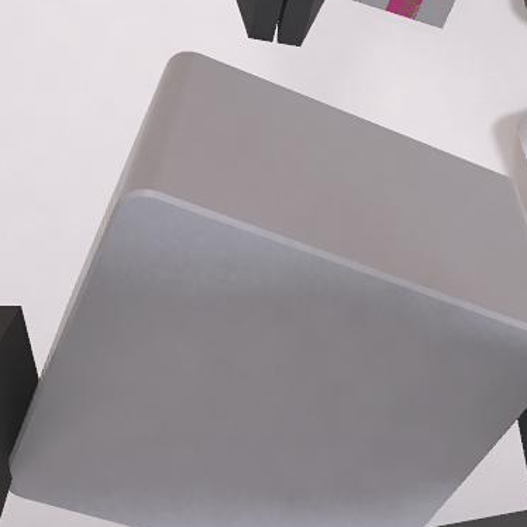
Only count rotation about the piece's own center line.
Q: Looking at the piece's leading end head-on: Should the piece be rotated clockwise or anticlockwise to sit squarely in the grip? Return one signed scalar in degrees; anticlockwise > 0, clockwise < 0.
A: -25
